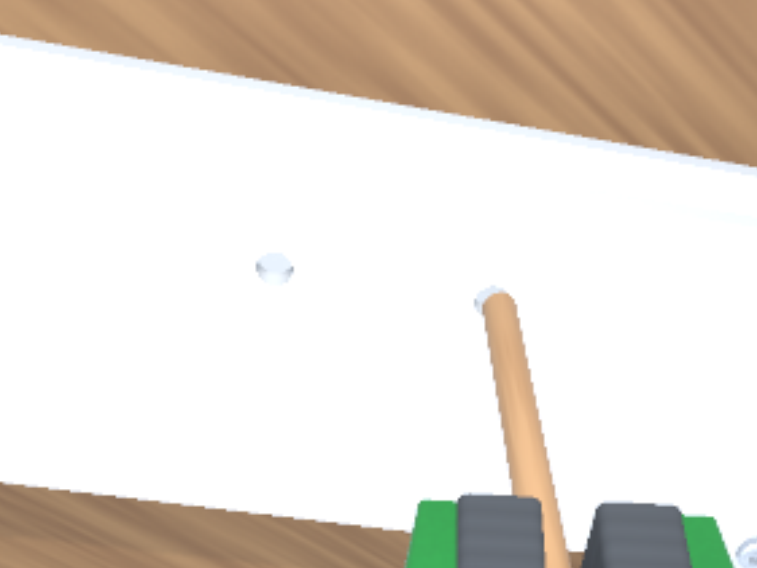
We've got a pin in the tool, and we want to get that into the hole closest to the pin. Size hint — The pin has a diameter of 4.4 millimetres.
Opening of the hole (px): x=492, y=302
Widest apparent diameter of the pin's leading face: 28 px
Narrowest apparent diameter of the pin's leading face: 24 px
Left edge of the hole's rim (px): x=474, y=306
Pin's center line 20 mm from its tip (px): x=516, y=401
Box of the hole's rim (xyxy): [473, 285, 510, 318]
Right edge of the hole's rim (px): x=510, y=298
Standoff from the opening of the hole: 12.6 mm
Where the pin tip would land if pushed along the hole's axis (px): x=489, y=255
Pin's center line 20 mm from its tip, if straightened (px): x=515, y=401
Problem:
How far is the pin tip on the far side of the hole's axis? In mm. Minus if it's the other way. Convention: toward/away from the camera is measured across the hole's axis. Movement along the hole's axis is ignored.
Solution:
-7.0
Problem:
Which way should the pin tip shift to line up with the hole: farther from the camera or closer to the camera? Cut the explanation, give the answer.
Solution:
Farther
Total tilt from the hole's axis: 0°
